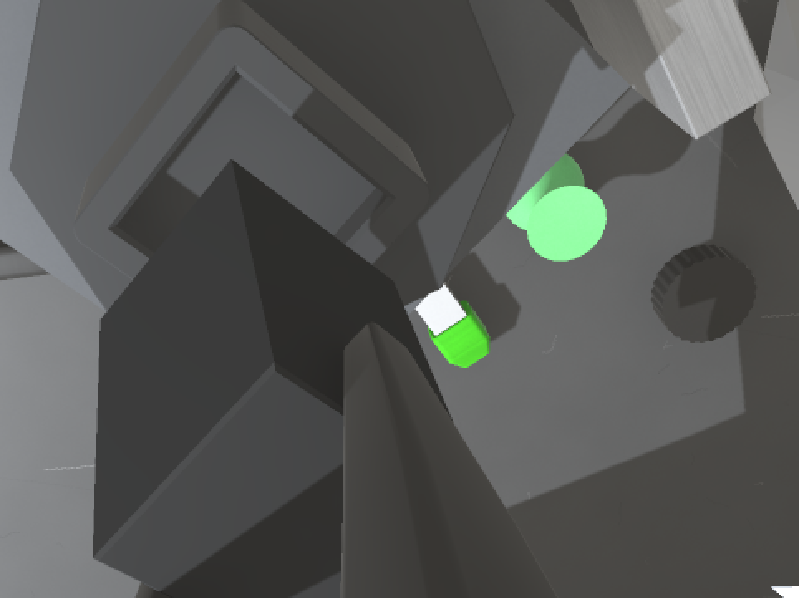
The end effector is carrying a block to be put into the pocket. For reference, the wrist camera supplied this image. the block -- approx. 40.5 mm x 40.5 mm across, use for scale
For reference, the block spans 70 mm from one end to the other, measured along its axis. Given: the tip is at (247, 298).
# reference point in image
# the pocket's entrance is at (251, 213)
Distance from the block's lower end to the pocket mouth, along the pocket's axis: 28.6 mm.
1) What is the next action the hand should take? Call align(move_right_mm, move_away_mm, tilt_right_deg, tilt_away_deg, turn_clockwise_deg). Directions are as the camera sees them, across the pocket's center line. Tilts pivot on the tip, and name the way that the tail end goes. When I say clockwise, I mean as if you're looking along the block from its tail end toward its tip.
align(2.2, -6.3, -3, -4, 0)
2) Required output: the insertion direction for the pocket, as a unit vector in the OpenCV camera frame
[-0.05, -0.55, 0.83]
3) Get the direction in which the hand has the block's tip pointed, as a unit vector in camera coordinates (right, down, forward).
[-0.11, -0.60, 0.79]
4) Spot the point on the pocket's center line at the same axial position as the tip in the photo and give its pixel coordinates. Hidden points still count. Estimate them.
(256, 267)
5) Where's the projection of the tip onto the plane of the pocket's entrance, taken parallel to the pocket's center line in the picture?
(243, 242)
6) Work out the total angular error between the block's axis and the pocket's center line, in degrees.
5.1
